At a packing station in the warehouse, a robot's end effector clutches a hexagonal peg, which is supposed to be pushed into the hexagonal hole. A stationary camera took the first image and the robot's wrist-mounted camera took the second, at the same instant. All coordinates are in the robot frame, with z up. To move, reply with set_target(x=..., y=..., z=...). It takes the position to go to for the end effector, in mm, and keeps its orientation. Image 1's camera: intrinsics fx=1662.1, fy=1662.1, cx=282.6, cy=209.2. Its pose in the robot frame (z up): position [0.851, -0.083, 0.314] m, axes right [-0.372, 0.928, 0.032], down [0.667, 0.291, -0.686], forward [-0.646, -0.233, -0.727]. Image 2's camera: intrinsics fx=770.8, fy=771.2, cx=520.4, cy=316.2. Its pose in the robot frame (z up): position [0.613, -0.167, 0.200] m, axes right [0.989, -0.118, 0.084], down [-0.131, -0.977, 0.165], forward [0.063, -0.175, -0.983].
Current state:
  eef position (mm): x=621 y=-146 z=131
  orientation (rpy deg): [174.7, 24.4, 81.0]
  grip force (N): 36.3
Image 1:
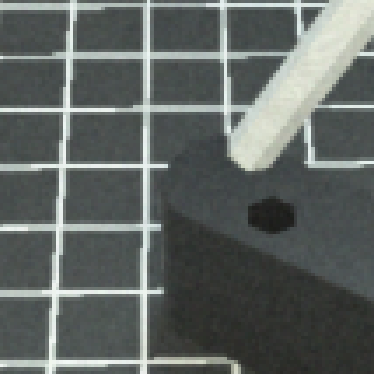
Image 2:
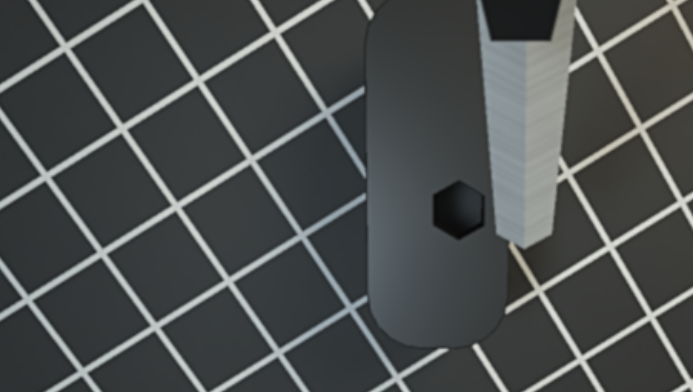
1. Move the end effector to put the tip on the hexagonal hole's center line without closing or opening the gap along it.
set_target(x=611, y=-144, z=131)
